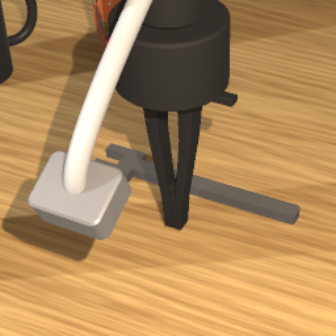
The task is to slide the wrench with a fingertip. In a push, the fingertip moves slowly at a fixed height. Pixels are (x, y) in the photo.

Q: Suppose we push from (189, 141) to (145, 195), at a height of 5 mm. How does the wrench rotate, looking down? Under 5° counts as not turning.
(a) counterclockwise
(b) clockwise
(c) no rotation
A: a

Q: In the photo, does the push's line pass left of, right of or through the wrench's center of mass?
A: Left of it

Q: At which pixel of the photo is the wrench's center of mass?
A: (186, 182)

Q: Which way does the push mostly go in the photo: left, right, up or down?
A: down
